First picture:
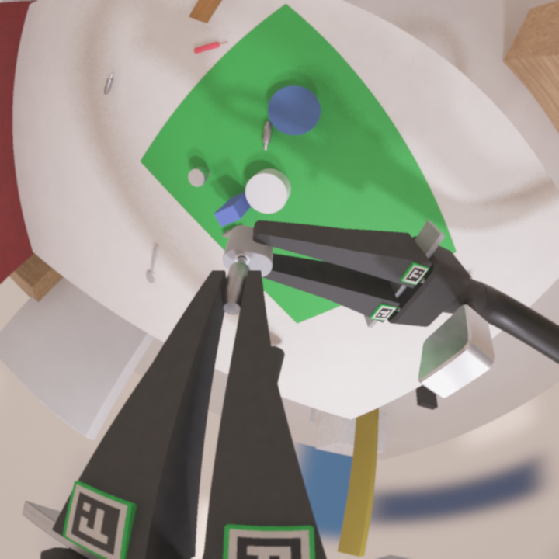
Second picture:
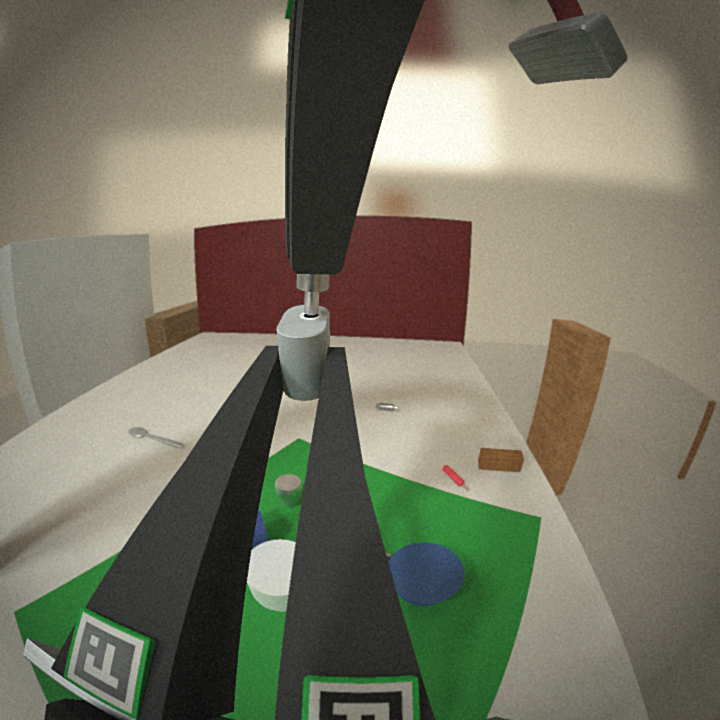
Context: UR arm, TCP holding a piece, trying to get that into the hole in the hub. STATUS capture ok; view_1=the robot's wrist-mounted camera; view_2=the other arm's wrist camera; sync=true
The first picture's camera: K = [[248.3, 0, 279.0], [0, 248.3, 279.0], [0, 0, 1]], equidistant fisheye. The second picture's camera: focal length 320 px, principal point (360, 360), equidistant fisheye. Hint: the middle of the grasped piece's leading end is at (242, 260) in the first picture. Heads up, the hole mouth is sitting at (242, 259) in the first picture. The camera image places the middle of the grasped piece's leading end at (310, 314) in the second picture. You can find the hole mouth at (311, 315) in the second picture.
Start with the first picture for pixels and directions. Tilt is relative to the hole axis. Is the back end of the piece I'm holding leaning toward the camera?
Yes.
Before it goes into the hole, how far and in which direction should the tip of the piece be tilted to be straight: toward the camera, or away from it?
5.1° toward the camera
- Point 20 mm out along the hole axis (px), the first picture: (237, 282)
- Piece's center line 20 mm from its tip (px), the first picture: (237, 280)
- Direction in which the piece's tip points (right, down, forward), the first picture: [-0.01, -0.60, 0.80]
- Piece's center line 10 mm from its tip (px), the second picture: (312, 289)
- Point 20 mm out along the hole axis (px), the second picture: (309, 264)
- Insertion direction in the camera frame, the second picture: [-0.03, 0.86, 0.52]
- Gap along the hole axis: 0 mm
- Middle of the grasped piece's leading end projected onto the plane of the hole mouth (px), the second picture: (310, 315)
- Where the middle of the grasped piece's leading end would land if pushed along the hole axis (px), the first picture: (242, 259)
